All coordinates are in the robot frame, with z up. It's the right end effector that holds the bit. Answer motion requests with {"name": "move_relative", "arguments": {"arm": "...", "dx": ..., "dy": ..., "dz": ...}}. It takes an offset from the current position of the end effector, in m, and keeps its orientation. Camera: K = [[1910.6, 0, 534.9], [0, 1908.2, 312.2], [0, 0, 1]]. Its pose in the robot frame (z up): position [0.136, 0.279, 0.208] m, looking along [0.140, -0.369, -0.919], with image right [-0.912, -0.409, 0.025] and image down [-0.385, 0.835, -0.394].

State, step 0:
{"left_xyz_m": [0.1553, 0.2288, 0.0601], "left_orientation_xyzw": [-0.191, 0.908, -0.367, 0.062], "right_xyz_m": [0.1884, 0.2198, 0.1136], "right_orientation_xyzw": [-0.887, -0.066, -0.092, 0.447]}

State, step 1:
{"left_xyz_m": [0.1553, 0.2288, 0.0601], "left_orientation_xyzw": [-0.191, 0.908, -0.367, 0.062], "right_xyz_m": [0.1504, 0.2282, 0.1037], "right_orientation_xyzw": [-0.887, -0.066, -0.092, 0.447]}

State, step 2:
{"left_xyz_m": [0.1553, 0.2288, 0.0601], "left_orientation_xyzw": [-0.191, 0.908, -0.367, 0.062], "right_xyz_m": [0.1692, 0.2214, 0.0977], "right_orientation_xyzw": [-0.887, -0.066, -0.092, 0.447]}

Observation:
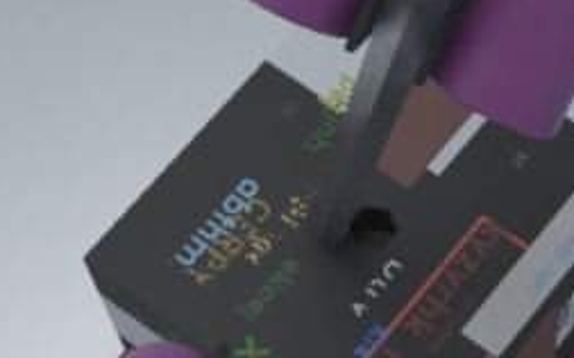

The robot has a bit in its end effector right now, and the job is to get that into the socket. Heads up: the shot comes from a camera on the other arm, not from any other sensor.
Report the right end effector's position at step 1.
[0.1504, 0.2282, 0.1037]
